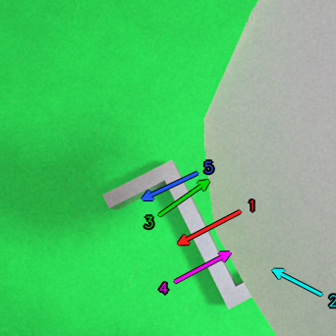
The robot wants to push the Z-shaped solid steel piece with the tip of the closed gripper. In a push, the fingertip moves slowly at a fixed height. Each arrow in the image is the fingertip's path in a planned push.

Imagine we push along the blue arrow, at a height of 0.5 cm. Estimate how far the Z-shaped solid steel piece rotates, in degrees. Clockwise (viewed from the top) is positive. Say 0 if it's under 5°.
-27
